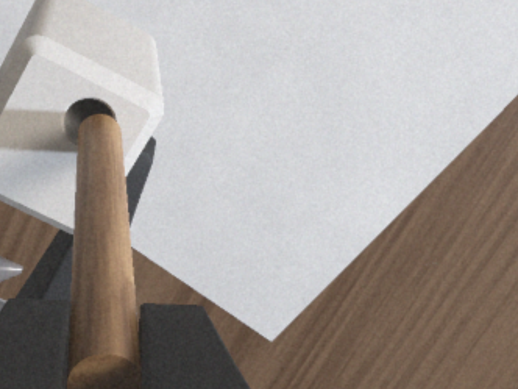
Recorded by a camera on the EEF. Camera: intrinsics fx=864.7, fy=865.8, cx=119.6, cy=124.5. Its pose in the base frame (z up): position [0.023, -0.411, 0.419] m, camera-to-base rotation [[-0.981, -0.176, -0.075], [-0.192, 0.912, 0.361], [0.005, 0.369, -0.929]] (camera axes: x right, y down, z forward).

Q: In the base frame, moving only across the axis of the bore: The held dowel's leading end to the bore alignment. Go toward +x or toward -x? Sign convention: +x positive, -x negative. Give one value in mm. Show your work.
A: Move to the right ≈ -1.9 mm, along [-0.99, -0.11, 0.00]
Move away from the viewer ≈ -1.9 mm, along [-0.11, 0.99, -0.01]
x: -1.9 × -0.99 + -1.9 × -0.11 = 2.1 mm
Answer: 2.1

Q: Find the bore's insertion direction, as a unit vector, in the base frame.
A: [0.00, -0.01, -1.00]

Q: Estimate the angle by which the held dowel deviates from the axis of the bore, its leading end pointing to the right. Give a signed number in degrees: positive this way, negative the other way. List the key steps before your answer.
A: Leading end at [99, 134]
50 mm back along its center line: [103, 298]
If it were straight, that would be at [89, 307]
The difference has a component of 12.5 px to the right
At about 8.84 px/mm, that's 12.5 / 8.84 = 1.4 mm
Its tail end leans asin(1.4 / 50) = 2° that way, so its leading end points to the left
Answer: -2

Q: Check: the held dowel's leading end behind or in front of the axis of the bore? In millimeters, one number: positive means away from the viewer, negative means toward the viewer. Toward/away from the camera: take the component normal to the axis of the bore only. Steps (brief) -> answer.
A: Leading end at [99, 134], bore at [88, 122]
Gap along the axis ≈ 0.3 mm
Pushed straight in, it lands at [99, 134]
Its miss has a component of 10.4 px away from the viewer
Scale that way ≈ 5.54 px/mm
Offset = 10.4 / 5.54 = 1.9 mm
Answer: 1.9

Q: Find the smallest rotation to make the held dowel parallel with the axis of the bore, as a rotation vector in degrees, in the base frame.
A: [-2, 1, 0]

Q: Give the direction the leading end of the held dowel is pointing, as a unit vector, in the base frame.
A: [0.02, 0.02, -1.00]

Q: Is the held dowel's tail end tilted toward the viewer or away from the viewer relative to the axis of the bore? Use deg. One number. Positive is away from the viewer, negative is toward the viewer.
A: -2

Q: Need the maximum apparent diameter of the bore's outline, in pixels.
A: 50 px

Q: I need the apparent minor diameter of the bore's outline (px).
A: 46 px

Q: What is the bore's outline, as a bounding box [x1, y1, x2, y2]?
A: [63, 99, 113, 145]

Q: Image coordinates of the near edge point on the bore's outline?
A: [90, 99]

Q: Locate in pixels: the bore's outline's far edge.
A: [87, 145]

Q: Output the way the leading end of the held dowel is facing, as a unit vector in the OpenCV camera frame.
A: [-0.03, -0.36, 0.93]
